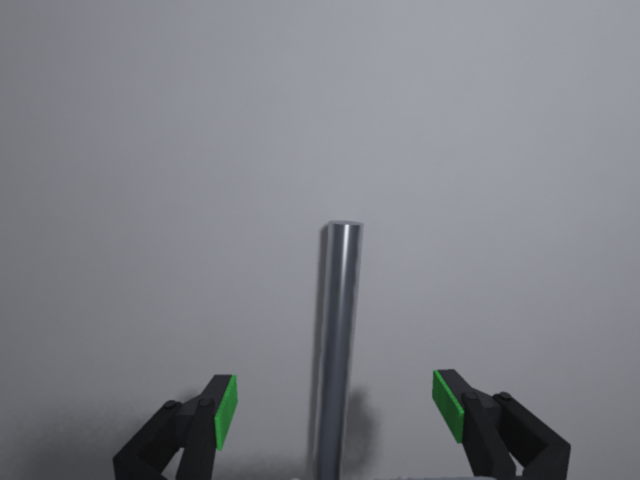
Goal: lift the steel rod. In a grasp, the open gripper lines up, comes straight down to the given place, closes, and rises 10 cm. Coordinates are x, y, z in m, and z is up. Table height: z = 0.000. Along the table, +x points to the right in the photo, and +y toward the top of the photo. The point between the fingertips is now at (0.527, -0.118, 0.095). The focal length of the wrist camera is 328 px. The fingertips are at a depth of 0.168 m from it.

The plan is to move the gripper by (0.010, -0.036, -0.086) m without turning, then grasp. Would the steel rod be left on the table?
No

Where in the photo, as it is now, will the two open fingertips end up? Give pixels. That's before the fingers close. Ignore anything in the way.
(276, 361) and (403, 358)

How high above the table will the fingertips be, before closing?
0.009 m
